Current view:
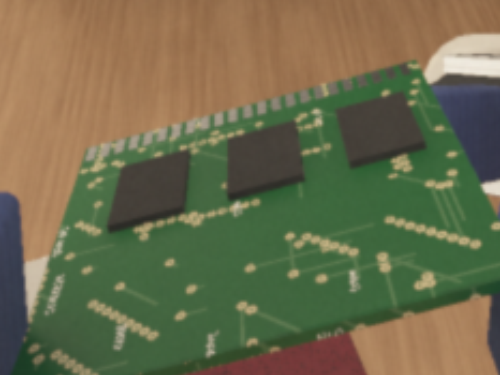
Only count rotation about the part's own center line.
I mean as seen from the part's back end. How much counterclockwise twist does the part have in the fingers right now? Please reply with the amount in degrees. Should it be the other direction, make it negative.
+16
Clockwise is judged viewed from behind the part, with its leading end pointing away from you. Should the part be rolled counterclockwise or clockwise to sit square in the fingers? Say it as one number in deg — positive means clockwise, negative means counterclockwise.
+16
